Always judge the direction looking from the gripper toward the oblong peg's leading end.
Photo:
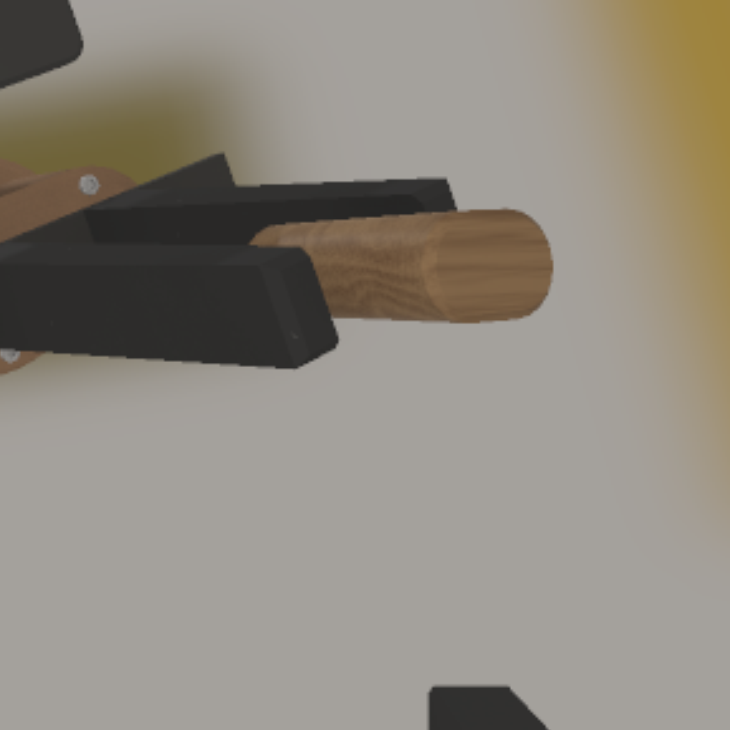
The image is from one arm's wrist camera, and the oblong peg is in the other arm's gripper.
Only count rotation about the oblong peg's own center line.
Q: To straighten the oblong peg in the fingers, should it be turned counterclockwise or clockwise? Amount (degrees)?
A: Clockwise, 19 deg

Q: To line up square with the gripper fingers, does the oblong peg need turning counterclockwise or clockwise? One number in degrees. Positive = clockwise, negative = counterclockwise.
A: 19

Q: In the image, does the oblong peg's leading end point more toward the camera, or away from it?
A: Toward
